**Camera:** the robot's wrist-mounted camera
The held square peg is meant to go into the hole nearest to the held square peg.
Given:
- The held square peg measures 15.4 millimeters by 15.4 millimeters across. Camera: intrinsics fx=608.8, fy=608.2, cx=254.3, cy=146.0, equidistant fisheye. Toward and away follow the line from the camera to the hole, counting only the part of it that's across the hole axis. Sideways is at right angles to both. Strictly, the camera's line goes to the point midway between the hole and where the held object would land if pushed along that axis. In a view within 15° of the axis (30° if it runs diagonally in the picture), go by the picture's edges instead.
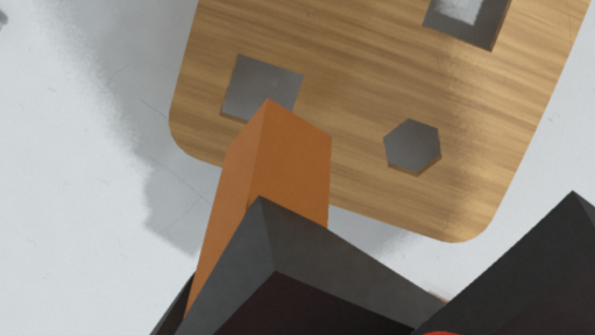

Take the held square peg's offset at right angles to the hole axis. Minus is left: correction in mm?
-7.8 mm

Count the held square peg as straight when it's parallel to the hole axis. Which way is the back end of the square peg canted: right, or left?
It's canted right.

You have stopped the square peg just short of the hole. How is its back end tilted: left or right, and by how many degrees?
Right, 7.3°

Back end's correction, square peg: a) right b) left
b

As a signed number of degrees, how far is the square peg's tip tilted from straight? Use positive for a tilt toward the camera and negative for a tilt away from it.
+13.8°

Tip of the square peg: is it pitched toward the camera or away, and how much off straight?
Toward, 13.8°

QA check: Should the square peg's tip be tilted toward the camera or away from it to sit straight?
The tip should be tilted 13.8° away from the camera.

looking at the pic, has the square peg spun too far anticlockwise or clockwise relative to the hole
clockwise

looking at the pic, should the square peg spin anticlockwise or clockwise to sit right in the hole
anticlockwise

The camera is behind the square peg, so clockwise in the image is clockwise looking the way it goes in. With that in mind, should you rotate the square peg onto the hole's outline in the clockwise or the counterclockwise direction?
Rotate it in the counterclockwise direction.
